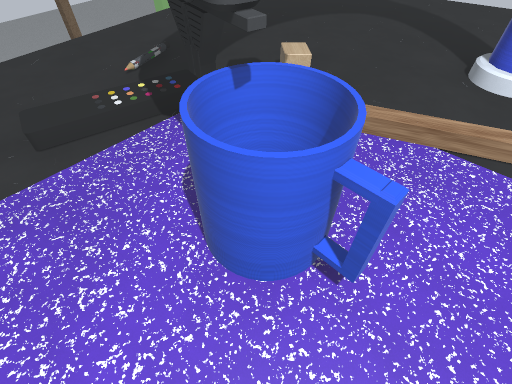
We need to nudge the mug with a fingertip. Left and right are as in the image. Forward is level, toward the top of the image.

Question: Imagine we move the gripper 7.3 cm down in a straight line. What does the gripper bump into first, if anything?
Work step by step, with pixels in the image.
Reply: Path of the gripper's tip: (203, 73) to (213, 157)
Height above the table: 8.1 cm to 0.8 cm
After 2.5 cm, the body of the gripper hits the mug at (240, 67).
Answer: The mug
